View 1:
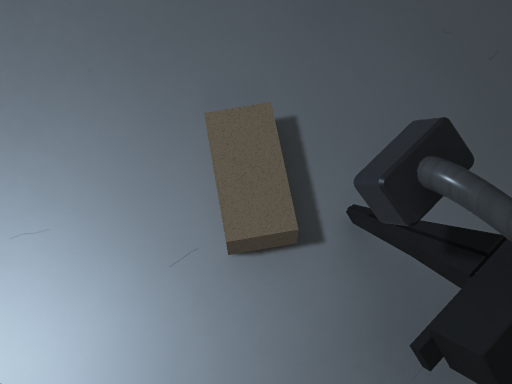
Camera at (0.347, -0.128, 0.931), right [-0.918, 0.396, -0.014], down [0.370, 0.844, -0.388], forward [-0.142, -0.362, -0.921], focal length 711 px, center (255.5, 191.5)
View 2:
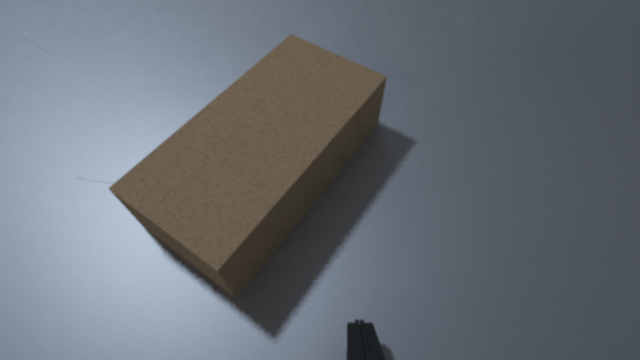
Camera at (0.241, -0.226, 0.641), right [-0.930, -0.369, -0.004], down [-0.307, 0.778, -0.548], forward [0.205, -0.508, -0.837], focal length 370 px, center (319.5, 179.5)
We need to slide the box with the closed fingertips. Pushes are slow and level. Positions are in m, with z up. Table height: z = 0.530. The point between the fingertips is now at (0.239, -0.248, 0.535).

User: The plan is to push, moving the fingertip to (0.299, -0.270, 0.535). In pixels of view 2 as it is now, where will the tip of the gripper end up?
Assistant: (207, 197)

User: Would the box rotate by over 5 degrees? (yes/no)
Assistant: yes
